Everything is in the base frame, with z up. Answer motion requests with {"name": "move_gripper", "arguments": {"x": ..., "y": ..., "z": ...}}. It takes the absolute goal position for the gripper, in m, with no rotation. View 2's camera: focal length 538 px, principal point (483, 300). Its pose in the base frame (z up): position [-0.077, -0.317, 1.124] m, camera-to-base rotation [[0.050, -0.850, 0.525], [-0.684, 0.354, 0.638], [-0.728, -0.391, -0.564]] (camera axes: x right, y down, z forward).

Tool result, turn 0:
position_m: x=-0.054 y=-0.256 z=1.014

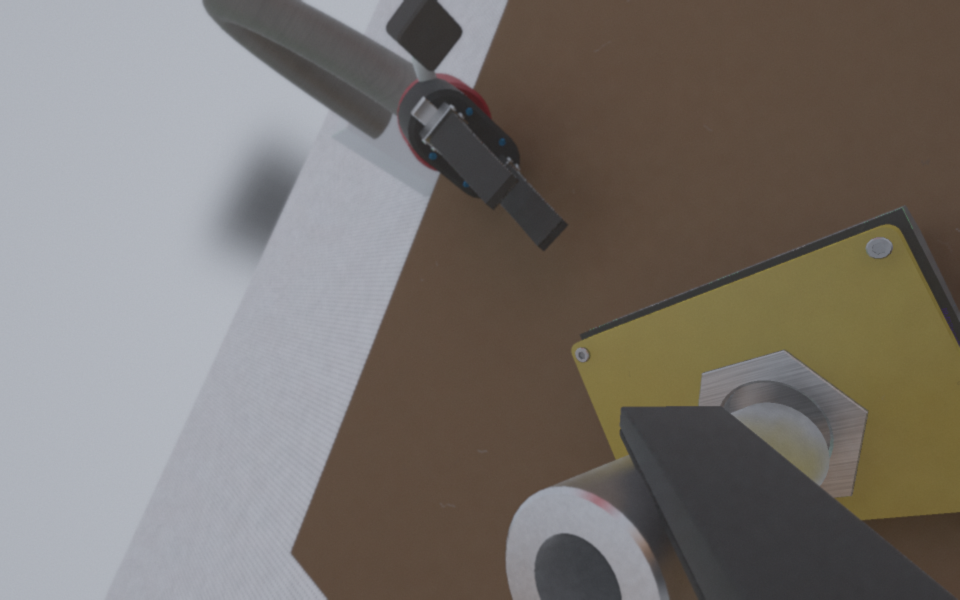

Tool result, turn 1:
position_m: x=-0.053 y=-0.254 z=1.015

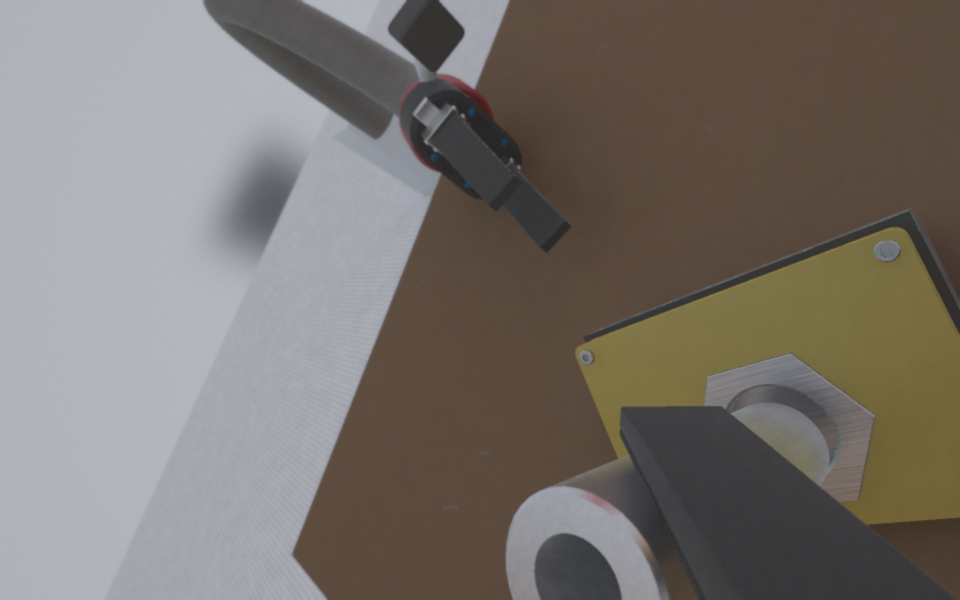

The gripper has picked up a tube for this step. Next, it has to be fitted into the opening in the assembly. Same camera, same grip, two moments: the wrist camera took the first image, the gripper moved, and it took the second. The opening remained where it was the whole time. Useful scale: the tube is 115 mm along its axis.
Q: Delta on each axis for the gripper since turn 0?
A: x=0.001 y=0.002 z=0.001

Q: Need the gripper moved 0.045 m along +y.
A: {"name": "move_gripper", "arguments": {"x": -0.053, "y": -0.209, "z": 1.015}}
